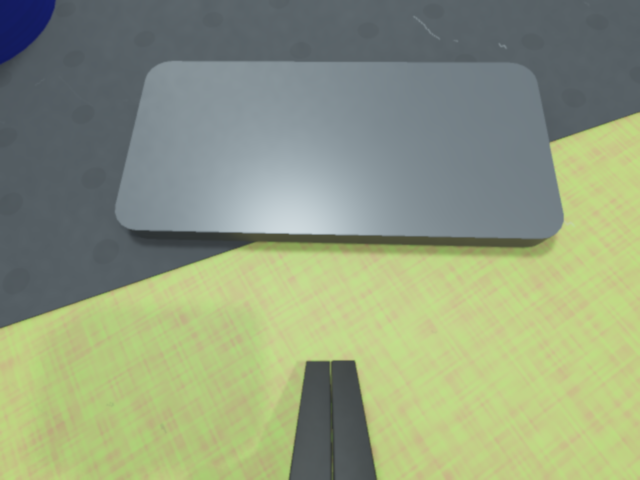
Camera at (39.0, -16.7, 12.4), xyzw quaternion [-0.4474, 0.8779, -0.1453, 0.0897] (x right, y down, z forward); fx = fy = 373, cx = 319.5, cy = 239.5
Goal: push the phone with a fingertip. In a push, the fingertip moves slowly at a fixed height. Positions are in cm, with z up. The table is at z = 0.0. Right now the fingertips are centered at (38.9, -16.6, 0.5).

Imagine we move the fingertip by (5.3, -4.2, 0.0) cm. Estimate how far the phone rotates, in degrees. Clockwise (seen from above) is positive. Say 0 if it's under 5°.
0

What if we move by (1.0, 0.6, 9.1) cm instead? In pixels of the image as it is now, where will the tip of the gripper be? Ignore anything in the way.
(184, 340)

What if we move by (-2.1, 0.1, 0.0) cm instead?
(371, 448)
